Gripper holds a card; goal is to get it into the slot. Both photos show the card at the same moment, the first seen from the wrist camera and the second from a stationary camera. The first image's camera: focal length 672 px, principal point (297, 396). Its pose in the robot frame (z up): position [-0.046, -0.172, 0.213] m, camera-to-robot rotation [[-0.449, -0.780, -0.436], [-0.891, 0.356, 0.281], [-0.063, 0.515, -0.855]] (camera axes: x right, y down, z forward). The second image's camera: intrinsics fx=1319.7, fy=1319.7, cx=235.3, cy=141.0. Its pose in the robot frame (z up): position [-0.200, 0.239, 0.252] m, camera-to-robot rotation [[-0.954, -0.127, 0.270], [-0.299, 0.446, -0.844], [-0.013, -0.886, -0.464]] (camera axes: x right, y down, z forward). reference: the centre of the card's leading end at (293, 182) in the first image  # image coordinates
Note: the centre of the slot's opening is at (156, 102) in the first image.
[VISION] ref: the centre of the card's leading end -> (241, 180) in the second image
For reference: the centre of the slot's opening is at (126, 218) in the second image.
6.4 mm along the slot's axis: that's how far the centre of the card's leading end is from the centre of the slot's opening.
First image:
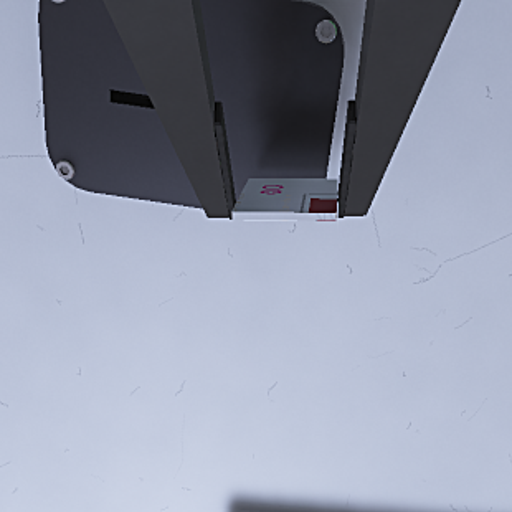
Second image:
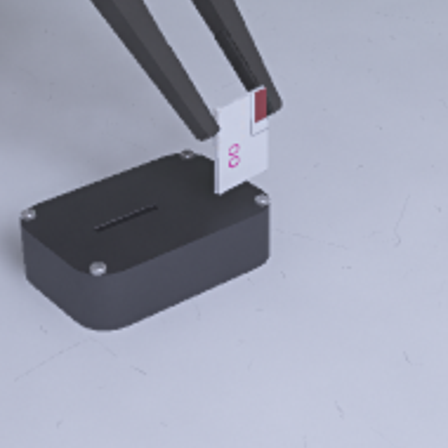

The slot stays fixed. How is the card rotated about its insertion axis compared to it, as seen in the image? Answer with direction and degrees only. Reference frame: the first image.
counterclockwise 7.9 degrees
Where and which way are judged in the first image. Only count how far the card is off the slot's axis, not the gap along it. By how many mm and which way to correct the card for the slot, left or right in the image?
37.0 mm left
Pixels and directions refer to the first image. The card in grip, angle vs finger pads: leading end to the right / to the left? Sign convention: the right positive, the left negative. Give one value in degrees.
4.7
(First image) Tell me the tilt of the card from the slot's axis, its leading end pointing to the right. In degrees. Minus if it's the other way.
0.0
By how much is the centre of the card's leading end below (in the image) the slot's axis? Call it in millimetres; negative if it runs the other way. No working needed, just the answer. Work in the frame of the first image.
18.7
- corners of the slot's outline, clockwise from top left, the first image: (110, 89), (202, 103), (202, 115), (110, 101)
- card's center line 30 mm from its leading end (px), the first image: (284, 213)
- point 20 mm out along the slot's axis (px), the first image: (136, 114)
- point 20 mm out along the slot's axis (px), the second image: (123, 166)
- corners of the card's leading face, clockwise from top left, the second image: (215, 192), (262, 167), (267, 169), (219, 194)
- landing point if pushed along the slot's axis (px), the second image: (241, 196)
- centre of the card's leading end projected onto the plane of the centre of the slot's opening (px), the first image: (295, 176)
